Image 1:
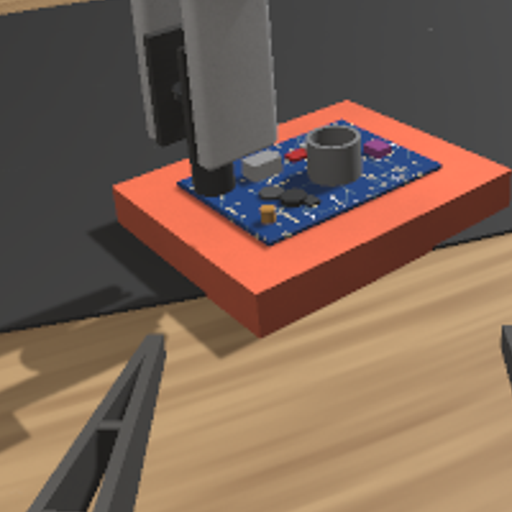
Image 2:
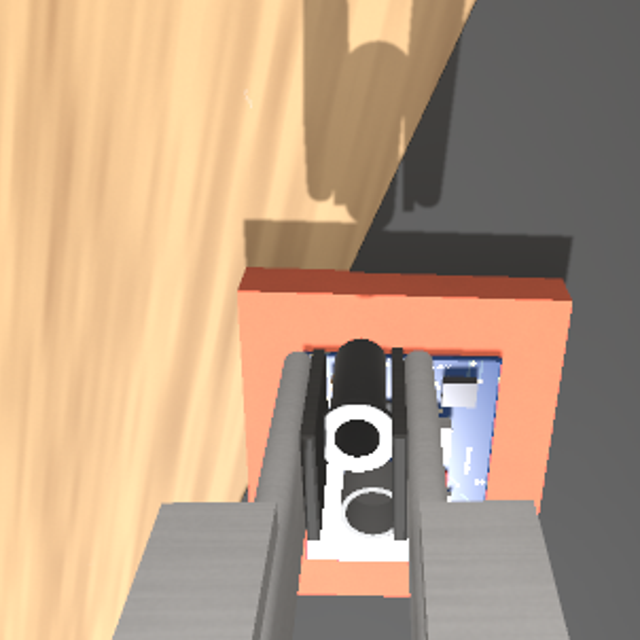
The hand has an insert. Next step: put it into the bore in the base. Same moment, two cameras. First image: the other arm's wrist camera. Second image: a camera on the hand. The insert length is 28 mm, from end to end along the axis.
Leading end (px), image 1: (214, 186)
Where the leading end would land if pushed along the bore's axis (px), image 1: (214, 190)
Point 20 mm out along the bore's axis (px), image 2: (372, 574)
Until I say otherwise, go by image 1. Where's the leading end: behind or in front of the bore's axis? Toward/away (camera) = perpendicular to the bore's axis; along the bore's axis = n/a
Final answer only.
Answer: In front
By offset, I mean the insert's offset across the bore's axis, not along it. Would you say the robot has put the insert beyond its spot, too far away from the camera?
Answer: No
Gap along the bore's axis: 1.1 mm
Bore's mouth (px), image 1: (333, 136)
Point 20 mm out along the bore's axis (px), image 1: (329, 71)
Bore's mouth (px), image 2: (372, 513)
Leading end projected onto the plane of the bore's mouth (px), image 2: (361, 358)
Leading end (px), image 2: (360, 361)
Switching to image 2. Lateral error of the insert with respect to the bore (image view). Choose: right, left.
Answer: Left
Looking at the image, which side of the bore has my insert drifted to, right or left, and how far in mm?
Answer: Left, 3.7 mm
